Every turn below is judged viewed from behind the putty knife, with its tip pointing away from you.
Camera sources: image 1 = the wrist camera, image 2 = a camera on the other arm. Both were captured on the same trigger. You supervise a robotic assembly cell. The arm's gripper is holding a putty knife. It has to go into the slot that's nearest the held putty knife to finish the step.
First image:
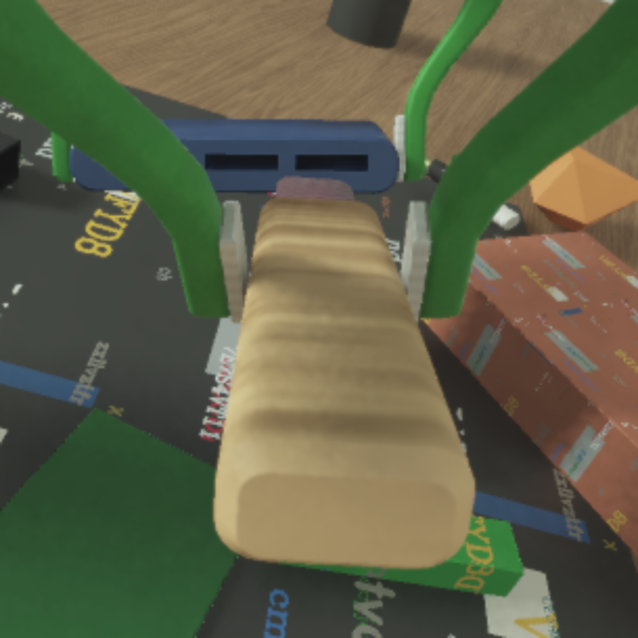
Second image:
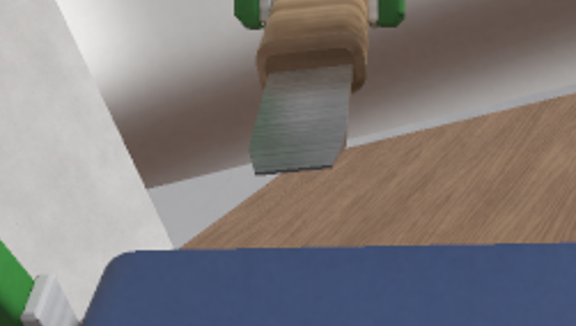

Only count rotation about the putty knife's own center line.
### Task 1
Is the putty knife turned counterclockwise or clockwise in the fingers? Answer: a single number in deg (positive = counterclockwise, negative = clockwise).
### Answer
-5

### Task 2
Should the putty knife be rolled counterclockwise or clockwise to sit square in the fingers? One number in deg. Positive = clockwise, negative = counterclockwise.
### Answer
-5
